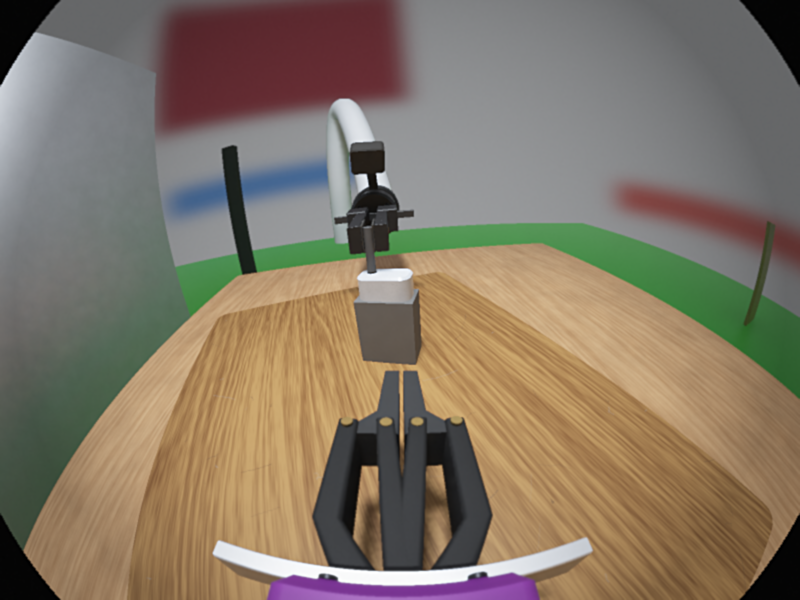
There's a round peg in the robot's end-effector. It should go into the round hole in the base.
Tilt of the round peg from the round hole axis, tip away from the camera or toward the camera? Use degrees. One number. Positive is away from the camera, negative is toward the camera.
0
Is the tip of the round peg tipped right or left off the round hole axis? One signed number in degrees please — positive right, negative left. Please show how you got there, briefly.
Tip at (371, 270)
30 mm back along its center line: (368, 236)
If it were straight, that would be at (368, 236)
The difference has a component of 0.2 px right
At about 1.22 px/mm, that's 0.2 / 1.22 = 0.2 mm
Its tail end leans asin(0.2 / 30) = 0° that way
Answer: 0
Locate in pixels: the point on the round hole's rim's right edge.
(377, 271)
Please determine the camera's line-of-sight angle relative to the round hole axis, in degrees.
73
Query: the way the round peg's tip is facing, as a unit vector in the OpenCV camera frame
[0.07, 0.92, 0.39]
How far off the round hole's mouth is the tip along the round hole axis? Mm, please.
1.4 mm
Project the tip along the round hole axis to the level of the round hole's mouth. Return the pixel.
(372, 272)
